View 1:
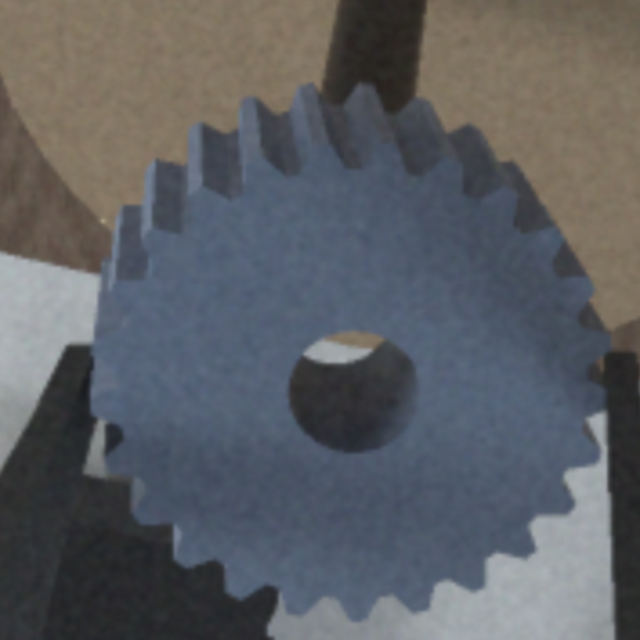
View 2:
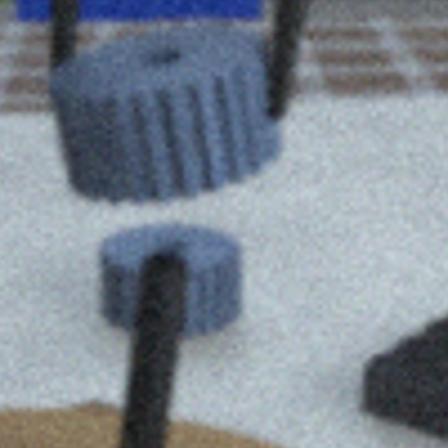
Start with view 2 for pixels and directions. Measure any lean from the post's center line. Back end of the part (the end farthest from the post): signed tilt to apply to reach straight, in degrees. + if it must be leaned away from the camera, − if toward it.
14.0°
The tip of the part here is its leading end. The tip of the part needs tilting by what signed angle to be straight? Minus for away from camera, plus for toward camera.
+14.0°
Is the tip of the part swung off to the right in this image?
Yes.
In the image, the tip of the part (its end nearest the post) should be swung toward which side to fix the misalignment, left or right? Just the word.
left
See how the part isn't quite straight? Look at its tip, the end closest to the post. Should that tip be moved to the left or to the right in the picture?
Left
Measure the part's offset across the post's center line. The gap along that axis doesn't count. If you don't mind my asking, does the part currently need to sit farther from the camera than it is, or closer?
farther
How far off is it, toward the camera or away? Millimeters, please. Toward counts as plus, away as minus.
+1.7 mm
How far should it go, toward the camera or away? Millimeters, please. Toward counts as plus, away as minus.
-1.7 mm
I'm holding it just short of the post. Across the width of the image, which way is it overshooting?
To the left.
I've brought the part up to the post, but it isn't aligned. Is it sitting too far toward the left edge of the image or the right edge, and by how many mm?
The left edge, 1.0 mm
